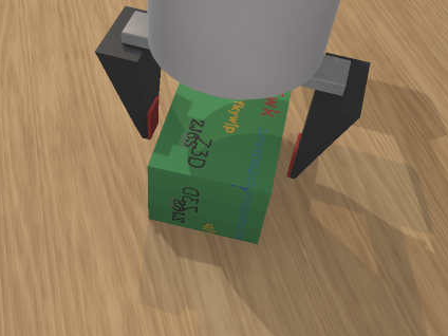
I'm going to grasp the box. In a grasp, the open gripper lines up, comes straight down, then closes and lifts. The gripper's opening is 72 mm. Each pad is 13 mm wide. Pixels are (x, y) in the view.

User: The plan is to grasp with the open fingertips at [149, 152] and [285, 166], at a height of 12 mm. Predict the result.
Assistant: It's held firmly, and lifts cleanly.
